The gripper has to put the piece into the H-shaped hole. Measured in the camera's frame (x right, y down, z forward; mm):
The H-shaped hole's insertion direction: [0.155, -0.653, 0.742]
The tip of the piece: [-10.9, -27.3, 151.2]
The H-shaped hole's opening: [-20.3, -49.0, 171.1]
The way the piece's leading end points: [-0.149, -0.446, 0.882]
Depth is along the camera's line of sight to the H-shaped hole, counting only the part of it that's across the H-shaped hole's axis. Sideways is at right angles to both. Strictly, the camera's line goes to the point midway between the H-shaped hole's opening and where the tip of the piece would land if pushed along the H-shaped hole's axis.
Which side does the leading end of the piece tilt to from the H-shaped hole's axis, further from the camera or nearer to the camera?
Further
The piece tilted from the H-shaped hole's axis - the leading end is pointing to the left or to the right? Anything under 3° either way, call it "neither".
Left
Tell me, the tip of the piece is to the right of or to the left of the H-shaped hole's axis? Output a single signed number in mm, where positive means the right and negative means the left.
13.8
